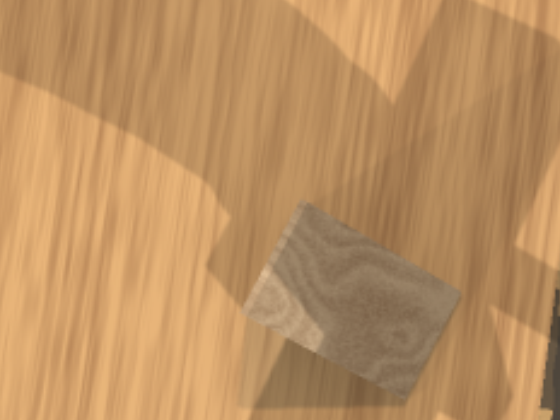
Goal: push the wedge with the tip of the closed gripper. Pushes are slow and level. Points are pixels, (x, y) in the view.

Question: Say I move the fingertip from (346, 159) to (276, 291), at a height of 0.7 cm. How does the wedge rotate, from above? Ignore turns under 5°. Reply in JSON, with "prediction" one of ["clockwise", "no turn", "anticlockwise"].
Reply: {"prediction": "anticlockwise"}

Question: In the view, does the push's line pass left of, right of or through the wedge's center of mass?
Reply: Left of it

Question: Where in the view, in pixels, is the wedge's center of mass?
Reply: (331, 290)

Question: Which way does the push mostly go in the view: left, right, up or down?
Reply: down
